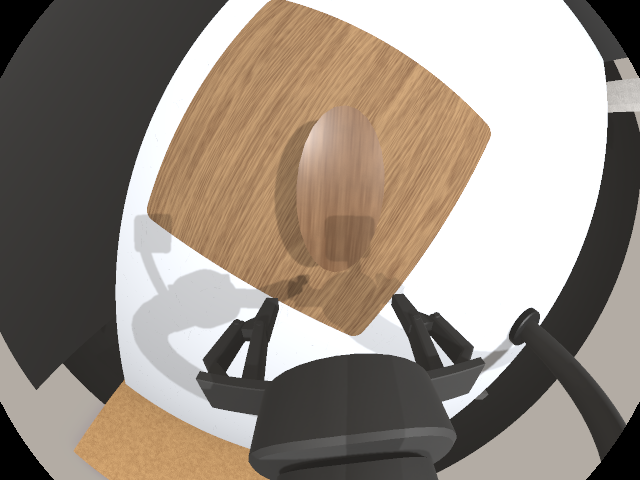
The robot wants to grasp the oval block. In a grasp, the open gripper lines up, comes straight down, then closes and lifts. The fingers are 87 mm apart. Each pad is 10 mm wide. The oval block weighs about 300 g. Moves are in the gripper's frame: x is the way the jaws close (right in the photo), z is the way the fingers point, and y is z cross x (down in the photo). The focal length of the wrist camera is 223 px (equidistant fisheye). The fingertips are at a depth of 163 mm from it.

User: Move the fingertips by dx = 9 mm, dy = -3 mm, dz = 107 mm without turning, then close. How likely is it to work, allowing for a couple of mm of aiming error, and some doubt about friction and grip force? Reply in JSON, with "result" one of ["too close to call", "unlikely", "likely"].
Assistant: {"result": "unlikely"}

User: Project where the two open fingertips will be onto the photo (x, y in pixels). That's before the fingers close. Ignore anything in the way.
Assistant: [301, 253] and [373, 252]

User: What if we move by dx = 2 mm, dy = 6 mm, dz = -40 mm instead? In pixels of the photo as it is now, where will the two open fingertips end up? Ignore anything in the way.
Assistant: [273, 343] and [410, 337]

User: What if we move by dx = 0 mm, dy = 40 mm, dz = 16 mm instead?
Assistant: [286, 331] and [381, 328]

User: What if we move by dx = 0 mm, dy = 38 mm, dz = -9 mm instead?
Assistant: [282, 347] and [388, 344]

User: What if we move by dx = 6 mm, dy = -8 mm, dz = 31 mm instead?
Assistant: [290, 277] and [388, 274]
